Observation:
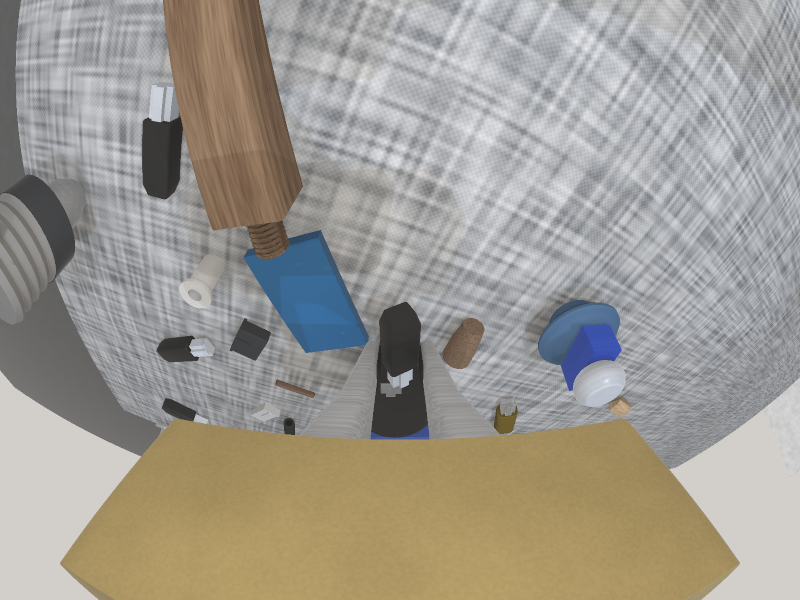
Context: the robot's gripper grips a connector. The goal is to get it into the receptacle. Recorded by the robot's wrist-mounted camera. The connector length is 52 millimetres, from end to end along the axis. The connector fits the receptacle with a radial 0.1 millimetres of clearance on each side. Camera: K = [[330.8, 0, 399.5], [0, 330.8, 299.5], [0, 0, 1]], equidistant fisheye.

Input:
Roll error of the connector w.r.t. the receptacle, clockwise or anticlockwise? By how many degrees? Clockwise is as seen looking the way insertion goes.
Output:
29 deg anticlockwise

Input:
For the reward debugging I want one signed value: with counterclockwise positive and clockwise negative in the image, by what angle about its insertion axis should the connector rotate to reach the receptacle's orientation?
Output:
-29°

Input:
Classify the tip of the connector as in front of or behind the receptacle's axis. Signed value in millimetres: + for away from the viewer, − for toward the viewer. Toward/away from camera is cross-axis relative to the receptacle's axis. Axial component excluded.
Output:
-0.6
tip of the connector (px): (399, 379)
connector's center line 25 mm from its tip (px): (399, 351)
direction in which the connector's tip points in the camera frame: [0.00, 0.73, 0.69]
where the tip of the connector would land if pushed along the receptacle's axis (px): (399, 389)
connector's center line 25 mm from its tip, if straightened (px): (400, 351)
